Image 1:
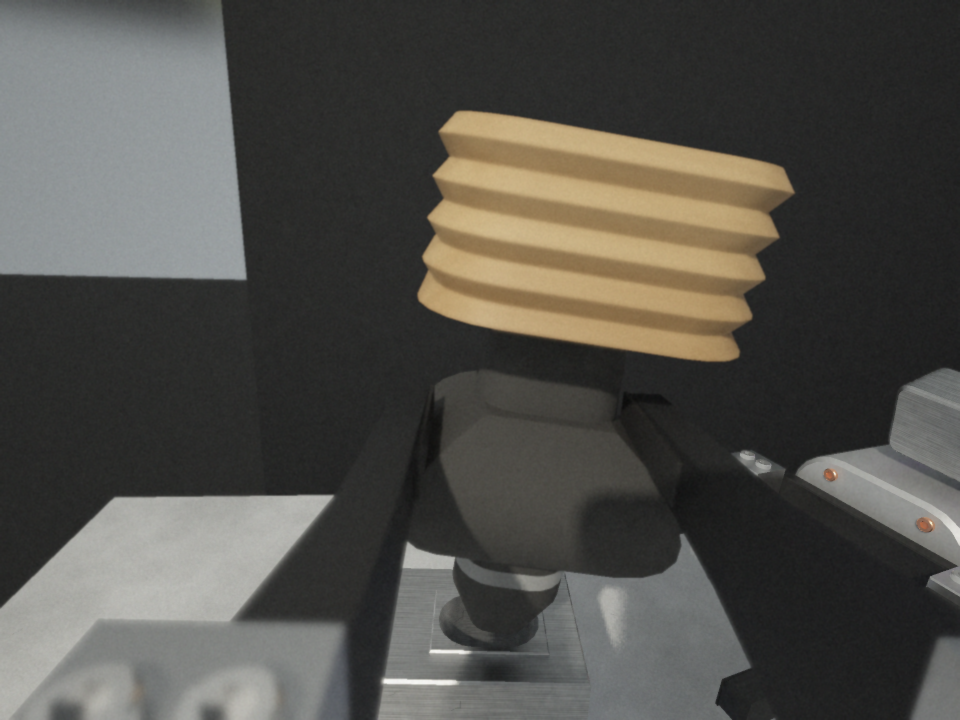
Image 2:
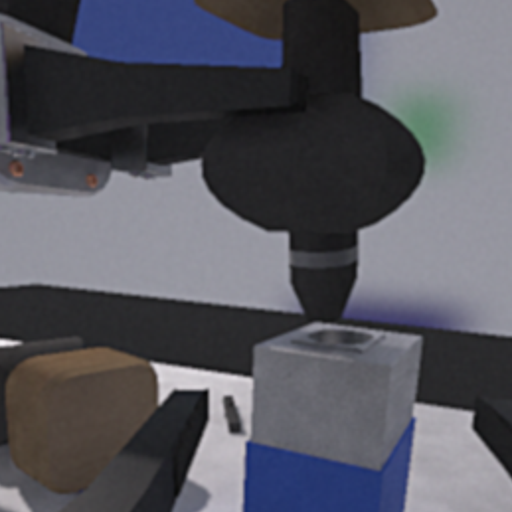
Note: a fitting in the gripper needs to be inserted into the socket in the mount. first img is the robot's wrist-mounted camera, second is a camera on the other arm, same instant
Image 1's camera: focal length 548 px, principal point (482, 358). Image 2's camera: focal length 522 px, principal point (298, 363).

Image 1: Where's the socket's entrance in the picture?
(488, 619)
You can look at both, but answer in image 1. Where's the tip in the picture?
(496, 617)
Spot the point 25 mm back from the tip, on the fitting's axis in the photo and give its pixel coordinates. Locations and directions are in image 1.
(514, 536)
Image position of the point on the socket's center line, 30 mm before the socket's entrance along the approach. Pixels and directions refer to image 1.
(493, 521)
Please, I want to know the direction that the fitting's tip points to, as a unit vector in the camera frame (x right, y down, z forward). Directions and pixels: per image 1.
[-0.16, 0.93, 0.33]
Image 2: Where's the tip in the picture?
(324, 317)
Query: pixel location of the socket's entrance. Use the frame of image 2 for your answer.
(341, 336)
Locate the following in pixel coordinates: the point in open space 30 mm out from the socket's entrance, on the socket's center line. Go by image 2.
(349, 239)
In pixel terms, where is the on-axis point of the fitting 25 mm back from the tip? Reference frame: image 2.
(324, 236)
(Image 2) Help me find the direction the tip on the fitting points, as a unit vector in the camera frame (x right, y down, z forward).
[0.02, 0.94, 0.34]
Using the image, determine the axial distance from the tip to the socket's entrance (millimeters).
5.6
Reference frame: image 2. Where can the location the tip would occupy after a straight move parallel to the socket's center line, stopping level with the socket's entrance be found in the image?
(323, 334)
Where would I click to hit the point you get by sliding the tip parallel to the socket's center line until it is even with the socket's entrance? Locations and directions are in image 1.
(495, 635)
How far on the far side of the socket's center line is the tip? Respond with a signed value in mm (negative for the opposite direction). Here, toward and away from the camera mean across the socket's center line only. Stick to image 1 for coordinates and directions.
-5.3
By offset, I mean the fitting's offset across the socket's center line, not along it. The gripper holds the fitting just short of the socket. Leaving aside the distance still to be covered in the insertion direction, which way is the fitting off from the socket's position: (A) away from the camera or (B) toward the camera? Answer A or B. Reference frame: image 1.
B
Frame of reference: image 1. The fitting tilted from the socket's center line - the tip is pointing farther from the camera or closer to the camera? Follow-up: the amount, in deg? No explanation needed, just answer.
2.0° farther
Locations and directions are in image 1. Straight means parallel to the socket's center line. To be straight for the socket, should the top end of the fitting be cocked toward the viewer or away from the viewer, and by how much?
Away from the viewer, 2.0°
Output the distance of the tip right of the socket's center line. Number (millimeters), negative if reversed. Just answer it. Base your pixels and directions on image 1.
2.0
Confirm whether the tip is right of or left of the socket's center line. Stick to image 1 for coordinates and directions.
right
